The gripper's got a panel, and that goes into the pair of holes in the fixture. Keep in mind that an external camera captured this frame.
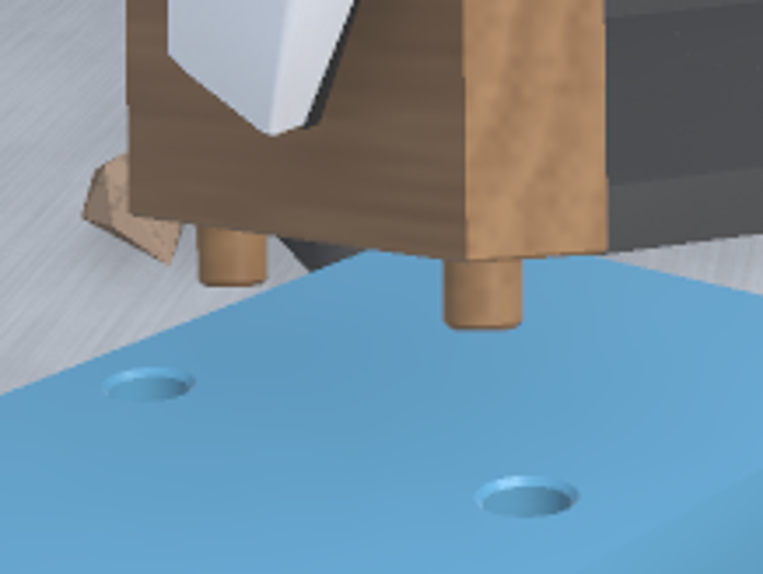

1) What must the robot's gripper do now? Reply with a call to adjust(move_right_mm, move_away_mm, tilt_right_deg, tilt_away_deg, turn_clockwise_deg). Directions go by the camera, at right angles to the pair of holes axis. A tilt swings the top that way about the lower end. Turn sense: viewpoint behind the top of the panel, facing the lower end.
adjust(-2.4, -4.4, -1, -13, -19)
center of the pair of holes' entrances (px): (328, 437)
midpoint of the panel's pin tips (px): (349, 304)
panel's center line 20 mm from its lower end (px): (346, 92)
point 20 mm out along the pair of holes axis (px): (320, 234)
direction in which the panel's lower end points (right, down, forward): [0.01, 1.00, 0.02]
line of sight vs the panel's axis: 84 degrees
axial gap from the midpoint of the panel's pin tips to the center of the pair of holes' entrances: 11.5 mm
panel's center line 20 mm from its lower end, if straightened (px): (342, 100)
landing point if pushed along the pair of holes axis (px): (353, 419)
